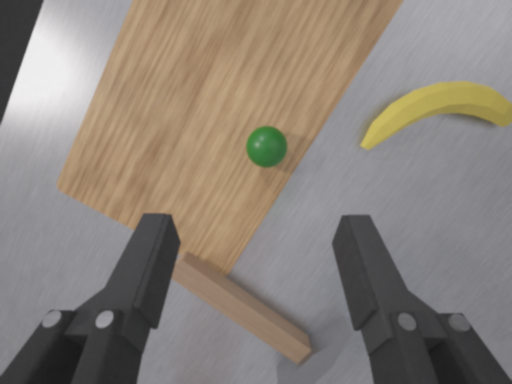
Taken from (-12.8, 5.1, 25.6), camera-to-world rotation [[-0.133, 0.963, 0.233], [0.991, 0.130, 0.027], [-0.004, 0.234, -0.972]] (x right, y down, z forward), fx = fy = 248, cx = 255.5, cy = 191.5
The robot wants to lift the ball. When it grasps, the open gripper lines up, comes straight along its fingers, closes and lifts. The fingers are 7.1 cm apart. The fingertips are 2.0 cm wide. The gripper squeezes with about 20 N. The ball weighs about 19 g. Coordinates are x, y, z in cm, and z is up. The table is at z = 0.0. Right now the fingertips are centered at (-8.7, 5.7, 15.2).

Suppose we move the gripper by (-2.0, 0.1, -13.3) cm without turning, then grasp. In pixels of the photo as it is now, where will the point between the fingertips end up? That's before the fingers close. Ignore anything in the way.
(260, 155)

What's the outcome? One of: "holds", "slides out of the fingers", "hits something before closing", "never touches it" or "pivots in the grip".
holds

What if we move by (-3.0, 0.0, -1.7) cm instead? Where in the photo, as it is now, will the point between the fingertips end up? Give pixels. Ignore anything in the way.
(264, 158)

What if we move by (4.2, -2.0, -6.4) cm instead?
(222, 246)

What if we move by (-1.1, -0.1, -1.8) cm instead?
(256, 195)

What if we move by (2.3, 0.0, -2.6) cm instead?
(251, 249)

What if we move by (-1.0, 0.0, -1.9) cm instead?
(259, 196)

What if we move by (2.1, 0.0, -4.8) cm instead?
(252, 230)

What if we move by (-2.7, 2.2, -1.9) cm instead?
(307, 170)
